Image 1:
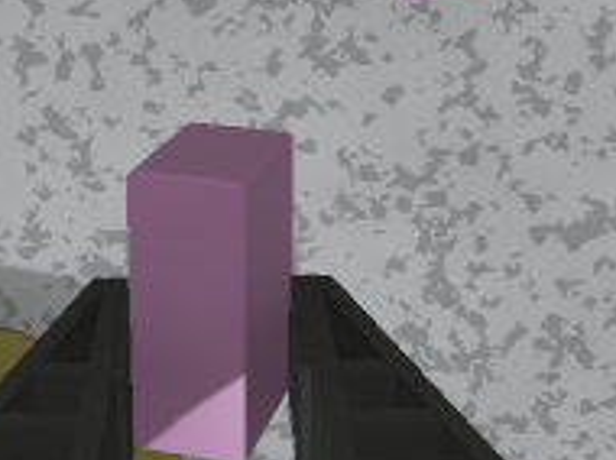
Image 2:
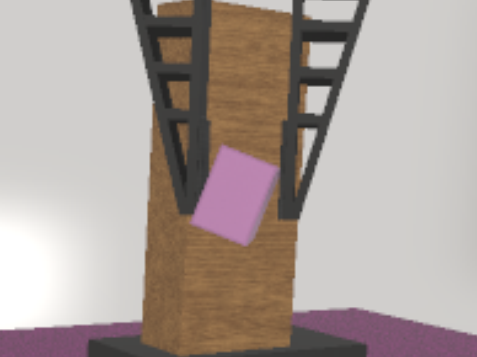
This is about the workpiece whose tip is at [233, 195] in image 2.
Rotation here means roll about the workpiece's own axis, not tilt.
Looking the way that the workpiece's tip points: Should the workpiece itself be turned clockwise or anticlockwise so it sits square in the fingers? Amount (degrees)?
clockwise, 20°

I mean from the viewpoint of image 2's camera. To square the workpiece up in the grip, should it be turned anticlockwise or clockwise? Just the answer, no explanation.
anticlockwise

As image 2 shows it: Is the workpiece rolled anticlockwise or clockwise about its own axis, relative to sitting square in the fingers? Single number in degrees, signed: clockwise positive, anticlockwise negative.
20

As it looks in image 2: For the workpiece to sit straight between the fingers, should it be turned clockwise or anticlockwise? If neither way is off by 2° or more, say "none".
anticlockwise
